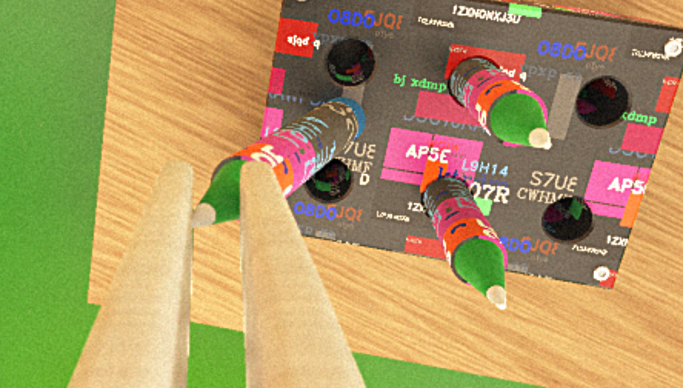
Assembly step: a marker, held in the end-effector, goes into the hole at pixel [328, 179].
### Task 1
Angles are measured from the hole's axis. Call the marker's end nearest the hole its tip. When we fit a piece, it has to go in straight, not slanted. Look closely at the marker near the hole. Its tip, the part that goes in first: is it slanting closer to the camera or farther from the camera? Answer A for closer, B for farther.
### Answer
B
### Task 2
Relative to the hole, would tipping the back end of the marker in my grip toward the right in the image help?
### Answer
Yes
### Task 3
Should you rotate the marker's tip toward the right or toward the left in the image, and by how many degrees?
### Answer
Toward the left, 15.0°
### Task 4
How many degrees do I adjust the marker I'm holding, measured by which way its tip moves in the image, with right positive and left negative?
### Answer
-15.0°
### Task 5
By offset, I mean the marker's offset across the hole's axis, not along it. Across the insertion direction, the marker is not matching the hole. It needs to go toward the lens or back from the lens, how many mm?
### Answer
Back from the lens, 19.1 mm.
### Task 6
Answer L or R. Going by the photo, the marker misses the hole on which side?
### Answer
R
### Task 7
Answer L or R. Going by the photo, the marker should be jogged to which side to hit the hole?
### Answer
L
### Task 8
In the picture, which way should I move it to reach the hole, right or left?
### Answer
left
